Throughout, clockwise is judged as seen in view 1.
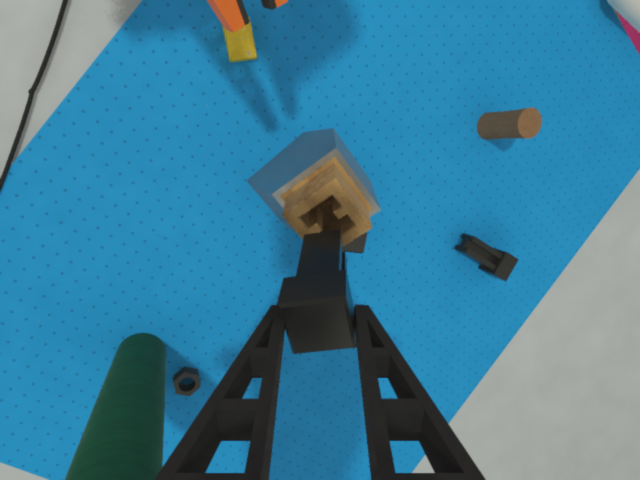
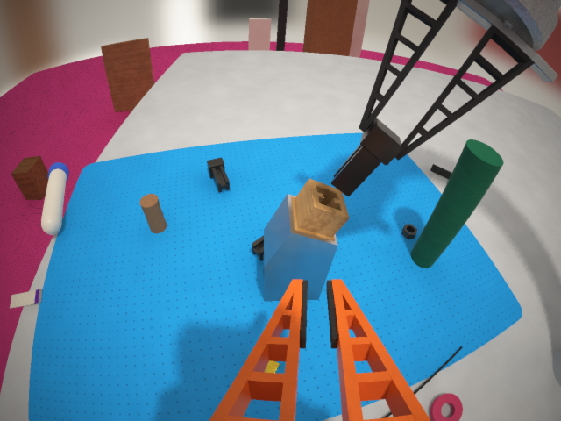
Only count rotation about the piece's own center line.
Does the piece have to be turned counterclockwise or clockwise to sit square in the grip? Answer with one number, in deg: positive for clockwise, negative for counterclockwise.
12
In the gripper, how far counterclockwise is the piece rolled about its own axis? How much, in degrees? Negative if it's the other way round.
12
